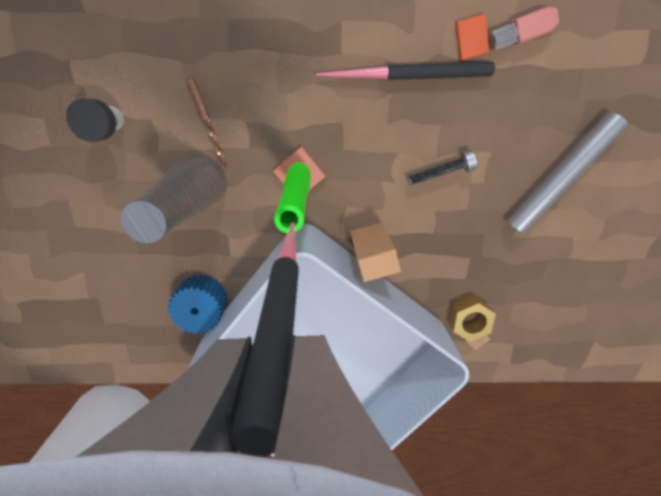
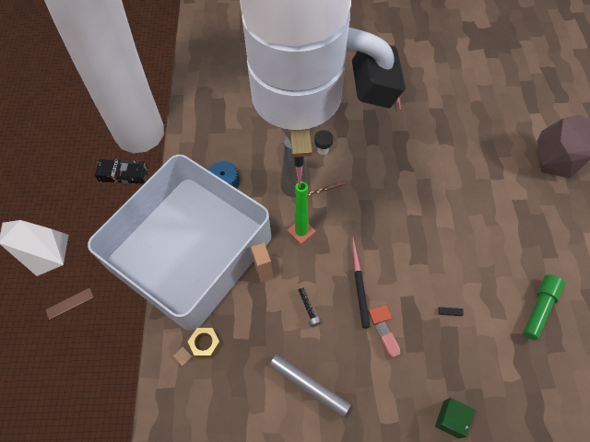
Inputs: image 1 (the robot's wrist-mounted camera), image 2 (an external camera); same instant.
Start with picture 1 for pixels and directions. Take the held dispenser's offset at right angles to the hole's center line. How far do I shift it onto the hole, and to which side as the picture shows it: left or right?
2.2 mm to the left

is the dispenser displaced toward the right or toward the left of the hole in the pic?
toward the right

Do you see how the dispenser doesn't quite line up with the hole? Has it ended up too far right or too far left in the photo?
It's ended up too far right.

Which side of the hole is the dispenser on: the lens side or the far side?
the far side
